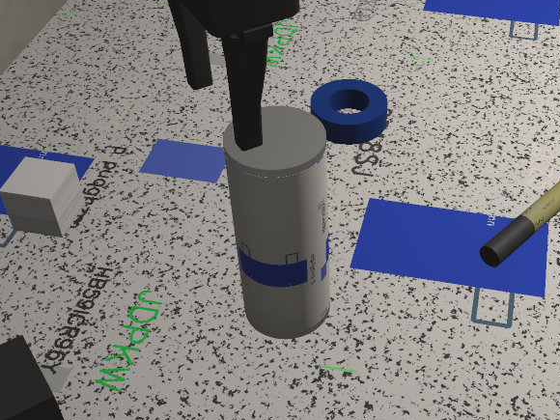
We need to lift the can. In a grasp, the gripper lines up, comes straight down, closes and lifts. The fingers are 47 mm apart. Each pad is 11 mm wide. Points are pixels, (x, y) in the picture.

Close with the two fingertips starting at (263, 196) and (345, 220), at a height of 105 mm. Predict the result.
A finger hits the can on the way in.
